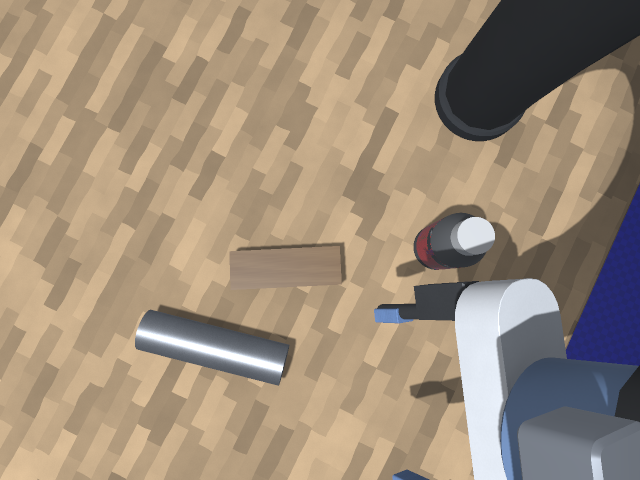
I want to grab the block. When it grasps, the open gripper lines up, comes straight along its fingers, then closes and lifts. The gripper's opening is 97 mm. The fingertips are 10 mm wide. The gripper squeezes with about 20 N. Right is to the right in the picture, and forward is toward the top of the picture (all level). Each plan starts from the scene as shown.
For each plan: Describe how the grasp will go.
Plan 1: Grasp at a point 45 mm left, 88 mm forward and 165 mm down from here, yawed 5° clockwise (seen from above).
The body of the gripper hits the bottle on the way in.
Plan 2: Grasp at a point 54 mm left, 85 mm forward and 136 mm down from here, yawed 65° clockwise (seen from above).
It slips out as the fingers close.
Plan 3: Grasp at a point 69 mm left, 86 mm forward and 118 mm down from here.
The fingers miss it, and close on air.
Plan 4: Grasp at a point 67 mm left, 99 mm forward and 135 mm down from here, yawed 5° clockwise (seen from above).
It's held firmly, and lifts cleanly.
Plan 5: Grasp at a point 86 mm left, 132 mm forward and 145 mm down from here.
A finger hits the block on the way in.
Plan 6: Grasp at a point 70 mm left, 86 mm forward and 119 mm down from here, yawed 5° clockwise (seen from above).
The fingers miss it, and close on air.
